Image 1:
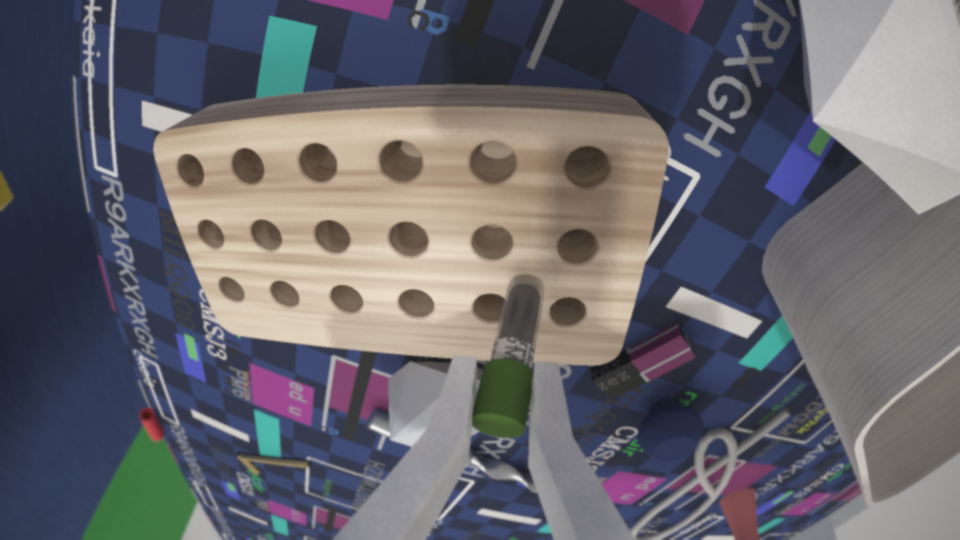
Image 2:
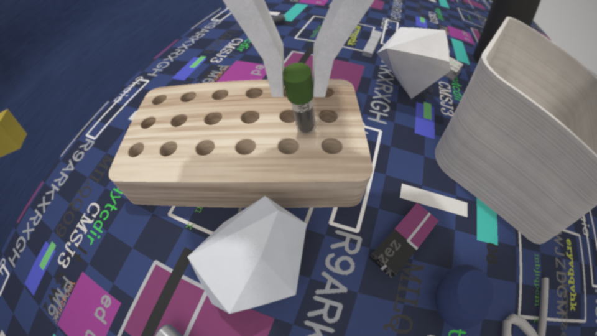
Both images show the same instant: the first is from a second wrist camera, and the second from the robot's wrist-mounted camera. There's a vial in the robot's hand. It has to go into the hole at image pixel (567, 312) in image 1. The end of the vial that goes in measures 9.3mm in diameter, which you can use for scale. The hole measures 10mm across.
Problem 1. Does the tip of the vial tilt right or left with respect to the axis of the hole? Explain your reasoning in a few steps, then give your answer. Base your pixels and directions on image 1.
Tip at (525, 291)
30 mm back along its center line: (503, 396)
If it were straight, that would be at (523, 385)
The difference has a component of 21.6 px left
At about 4.92 px/mm, that's 21.6 / 4.92 = 4.4 mm
Its back end leans asin(4.4 / 30) = 8° that way, so its tip points right
So: Right

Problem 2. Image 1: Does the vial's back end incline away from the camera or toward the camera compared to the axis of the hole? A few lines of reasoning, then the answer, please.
Tip at (525, 291)
30 mm back along its center line: (503, 396)
If it were straight, that would be at (523, 385)
The difference has a component of 13.4 px away from the camera
At about 3.06 px/mm, that's 13.4 / 3.06 = 4.4 mm
Its back end leans asin(4.4 / 30) = 8° that way, so its tip points toward the camera
So: Away

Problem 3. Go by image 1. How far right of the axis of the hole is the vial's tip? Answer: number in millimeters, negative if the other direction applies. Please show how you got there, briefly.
Tip at (525, 291), hole at (567, 312)
Gap along the axis ≈ 2.8 mm
Pushed straight in, it lands at (525, 284)
Its miss has a component of 40.7 px left
Scale that way ≈ 3.82 px/mm
Offset = 40.7 / 3.82 = 10.7 mm
So: -10.7

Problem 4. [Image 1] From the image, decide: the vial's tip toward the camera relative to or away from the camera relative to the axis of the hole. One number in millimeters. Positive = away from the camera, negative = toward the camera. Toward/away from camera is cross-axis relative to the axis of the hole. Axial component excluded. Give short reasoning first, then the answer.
Image 1: tip at (525, 291), hole at (567, 312)
Image 2: tip at (306, 127), hole at (331, 145)
Let g be the gap along the axis, d the offset away from image 1's camera, and s the offset to the right in image 1
s ≈ -10.6 mm
In image 1 it looks -6.3 mm out along the axis: 0.66 g + 0.75 d + 0.05 s = -6.3
In image 2 it looks 6.7 mm out along the axis: 0.66 g - 0.71 d + 0.24 s = 6.7
Solving: g = 2.9 mm, d = -10.3 mm
So: -10.3
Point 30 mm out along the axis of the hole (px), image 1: (575, 402)
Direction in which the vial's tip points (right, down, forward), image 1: [0.22, -0.70, 0.69]
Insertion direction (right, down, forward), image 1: [0.09, -0.58, 0.81]
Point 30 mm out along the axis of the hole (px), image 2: (338, 95)
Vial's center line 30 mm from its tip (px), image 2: (298, 84)
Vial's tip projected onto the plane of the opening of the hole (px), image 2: (306, 131)

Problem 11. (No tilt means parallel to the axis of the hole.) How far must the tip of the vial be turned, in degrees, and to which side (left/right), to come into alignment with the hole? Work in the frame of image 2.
6 degrees, left
